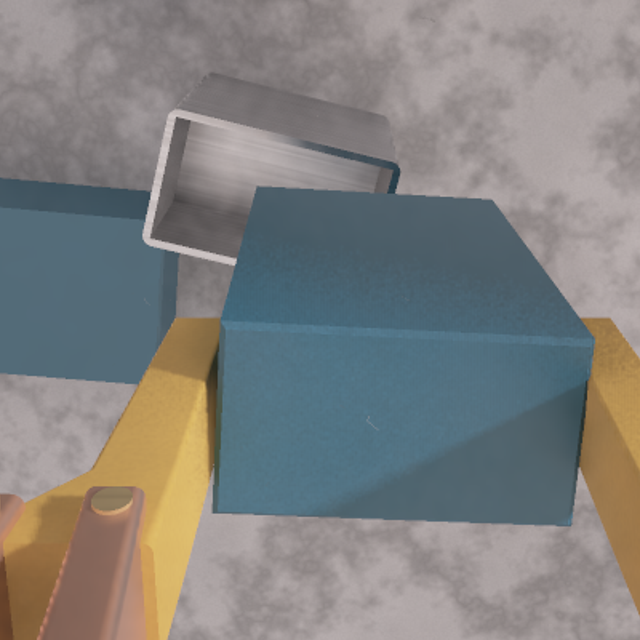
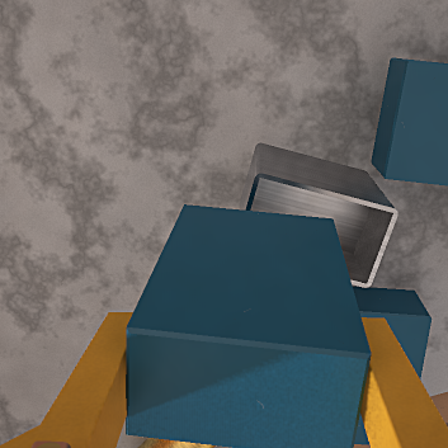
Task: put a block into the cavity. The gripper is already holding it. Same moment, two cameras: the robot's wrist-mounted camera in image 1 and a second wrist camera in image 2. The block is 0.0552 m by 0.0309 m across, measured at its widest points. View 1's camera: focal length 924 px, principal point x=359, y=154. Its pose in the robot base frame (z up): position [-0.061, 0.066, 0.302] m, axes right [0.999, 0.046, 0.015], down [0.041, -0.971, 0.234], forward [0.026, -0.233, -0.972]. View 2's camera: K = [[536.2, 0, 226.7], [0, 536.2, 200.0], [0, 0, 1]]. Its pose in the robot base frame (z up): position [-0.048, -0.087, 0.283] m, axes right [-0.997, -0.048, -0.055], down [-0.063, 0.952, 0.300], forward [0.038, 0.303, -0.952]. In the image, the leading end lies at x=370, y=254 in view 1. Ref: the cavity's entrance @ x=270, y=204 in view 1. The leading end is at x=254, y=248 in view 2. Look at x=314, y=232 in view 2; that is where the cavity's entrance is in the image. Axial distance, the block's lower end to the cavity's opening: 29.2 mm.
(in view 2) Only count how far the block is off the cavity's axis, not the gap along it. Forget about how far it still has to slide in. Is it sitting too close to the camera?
Yes
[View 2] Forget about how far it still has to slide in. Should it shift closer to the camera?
No
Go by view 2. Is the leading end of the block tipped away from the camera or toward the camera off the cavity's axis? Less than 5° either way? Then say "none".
none
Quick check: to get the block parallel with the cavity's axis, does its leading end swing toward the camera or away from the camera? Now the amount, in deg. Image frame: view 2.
Away, 2°
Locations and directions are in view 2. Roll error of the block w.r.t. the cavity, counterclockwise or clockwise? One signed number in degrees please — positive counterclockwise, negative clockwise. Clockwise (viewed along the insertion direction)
10
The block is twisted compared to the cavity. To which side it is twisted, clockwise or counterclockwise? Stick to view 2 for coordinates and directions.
Counterclockwise
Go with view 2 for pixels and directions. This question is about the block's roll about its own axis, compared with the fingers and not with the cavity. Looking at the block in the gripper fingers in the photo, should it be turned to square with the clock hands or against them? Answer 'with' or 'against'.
against
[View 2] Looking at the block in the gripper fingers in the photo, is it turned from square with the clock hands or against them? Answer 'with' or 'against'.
with
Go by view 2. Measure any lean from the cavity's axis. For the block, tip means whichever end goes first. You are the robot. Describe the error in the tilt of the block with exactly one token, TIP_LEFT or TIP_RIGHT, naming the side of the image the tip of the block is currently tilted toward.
TIP_RIGHT
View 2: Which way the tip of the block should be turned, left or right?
It should be turned to the left.
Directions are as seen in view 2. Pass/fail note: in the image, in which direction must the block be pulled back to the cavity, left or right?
Right
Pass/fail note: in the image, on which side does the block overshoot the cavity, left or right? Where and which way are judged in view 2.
Left
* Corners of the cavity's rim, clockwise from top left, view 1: x=175, y=116, x=393, y=170, x=361, y=288, x=149, y=238
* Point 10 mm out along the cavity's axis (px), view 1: x=267, y=215
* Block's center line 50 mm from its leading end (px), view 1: x=385, y=338
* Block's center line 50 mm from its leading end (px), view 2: x=248, y=319
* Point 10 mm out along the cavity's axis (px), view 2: x=317, y=240
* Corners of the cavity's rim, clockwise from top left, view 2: x=259, y=177, x=393, y=213, x=366, y=283, x=238, y=250
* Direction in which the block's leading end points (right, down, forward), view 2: [0.08, -0.33, 0.94]
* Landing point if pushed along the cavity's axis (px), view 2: x=254, y=222
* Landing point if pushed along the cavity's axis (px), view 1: x=367, y=217
